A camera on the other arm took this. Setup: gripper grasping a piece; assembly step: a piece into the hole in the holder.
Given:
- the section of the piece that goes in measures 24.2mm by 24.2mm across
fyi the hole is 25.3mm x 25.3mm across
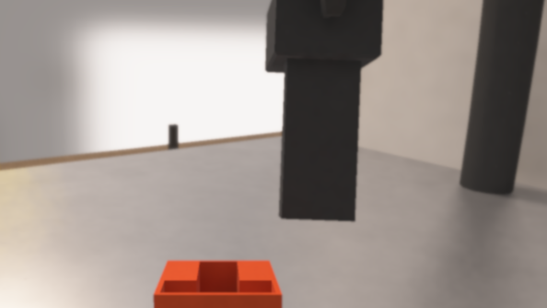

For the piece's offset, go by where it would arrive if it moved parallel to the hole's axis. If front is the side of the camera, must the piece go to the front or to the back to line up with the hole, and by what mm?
To the front, 56 mm.

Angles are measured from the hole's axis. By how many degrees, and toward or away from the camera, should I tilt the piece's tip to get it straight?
3 degrees, away from the camera.

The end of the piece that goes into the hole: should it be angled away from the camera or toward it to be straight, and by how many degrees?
Away from the camera, 3°

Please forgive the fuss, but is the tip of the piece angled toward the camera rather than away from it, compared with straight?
Yes

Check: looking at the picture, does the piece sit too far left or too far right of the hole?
Too far right

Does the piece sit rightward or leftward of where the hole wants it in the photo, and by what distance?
Rightward, 27 mm

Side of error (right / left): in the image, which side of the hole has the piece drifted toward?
Right

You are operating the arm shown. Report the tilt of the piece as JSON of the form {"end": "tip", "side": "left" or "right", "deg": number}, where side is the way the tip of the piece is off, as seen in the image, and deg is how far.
{"end": "tip", "side": "left", "deg": 2}

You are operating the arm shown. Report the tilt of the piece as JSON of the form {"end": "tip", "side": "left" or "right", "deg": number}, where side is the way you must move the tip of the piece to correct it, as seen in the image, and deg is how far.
{"end": "tip", "side": "right", "deg": 2}
